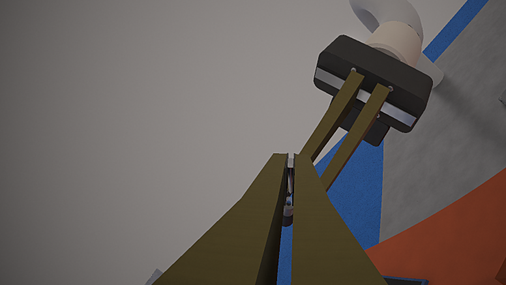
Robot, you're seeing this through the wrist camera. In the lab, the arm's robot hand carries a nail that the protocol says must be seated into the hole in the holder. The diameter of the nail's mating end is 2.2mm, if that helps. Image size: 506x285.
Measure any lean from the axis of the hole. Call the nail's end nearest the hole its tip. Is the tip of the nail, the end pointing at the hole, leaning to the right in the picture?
Yes
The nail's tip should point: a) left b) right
a
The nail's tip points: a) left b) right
b
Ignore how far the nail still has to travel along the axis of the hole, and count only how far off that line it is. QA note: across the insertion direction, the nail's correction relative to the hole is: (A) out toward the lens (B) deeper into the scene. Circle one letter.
A
